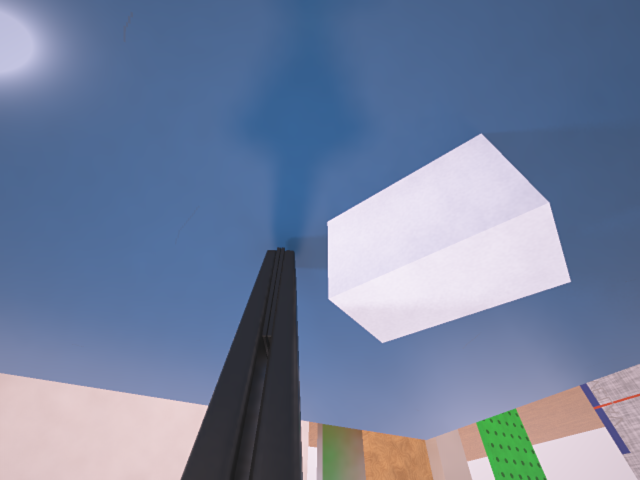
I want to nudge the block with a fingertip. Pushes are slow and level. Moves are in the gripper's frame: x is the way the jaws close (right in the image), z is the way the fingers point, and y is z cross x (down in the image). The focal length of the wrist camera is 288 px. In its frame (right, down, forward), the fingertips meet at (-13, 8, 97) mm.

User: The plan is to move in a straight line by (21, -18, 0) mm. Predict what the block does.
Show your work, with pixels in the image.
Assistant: The push goes from (282, 262) to (350, 221).
In the image, it goes mostly right.
The center of mass is at (427, 246). Projected to the push's height, it's at (418, 222).
The push's line passes above the center of mass.
Pushing right, above the center of mass, turns it clockwise.
Answer: It slides, and turns clockwise by about 20° (seen from above).
